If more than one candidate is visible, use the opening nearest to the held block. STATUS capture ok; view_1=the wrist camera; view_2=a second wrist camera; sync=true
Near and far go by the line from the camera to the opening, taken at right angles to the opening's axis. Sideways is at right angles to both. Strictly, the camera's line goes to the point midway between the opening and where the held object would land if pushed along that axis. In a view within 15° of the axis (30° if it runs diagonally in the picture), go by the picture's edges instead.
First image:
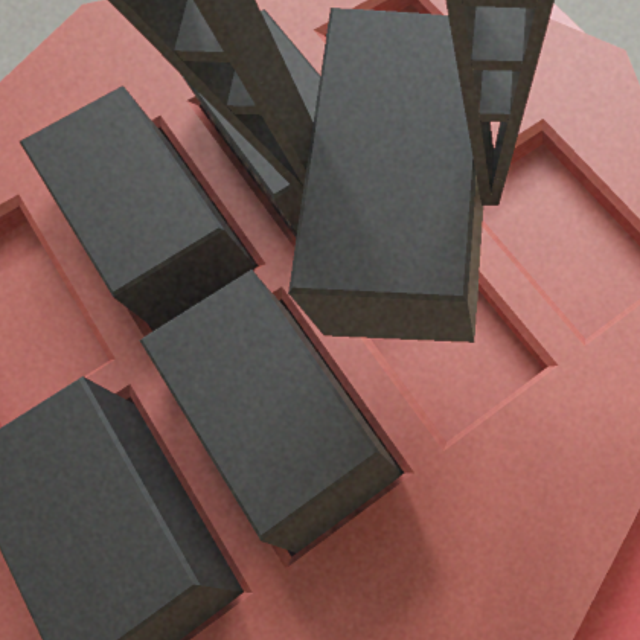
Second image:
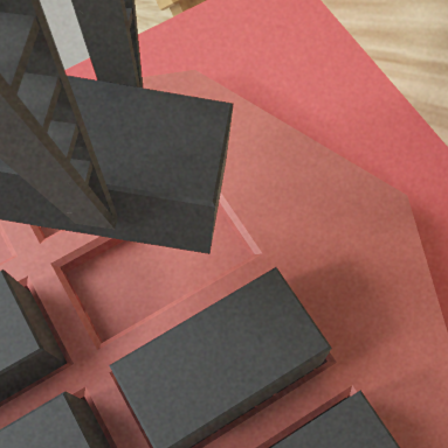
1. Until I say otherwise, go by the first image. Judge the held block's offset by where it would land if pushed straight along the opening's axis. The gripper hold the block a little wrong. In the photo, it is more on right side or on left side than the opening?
Right side
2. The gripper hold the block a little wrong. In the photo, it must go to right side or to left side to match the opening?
Left side
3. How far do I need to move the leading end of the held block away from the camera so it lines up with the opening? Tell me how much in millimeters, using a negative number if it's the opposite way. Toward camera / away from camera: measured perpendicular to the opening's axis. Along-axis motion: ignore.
-3
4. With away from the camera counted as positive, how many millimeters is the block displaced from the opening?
3 mm
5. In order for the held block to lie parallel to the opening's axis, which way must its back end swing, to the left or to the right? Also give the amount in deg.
Left, 1.8°
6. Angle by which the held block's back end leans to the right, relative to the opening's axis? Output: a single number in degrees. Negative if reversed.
1.8
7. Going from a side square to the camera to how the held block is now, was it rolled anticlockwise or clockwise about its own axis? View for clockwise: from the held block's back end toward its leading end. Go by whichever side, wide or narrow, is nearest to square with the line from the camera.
Clockwise
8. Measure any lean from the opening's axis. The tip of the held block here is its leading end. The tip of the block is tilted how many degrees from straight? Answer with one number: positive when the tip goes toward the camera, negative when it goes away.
-6.8°
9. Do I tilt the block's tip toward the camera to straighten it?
Yes.
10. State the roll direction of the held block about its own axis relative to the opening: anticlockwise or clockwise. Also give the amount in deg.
Clockwise, 39.7°
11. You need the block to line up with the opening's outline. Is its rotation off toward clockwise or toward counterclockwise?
It's off toward clockwise.
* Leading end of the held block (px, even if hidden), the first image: [412, 209]
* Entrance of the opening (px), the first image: [430, 315]
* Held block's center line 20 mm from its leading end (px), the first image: [394, 145]
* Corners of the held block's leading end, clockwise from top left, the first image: [360, 91], [487, 99], [470, 339], [329, 333]
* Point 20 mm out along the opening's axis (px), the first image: [410, 270]
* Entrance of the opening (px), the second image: [156, 258]
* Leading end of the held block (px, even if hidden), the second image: [114, 190]
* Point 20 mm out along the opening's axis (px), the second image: [143, 227]
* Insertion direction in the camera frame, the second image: [0.02, 0.34, 0.94]
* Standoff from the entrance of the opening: 33 mm
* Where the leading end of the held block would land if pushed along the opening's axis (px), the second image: [141, 248]
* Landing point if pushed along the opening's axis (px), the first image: [444, 295]
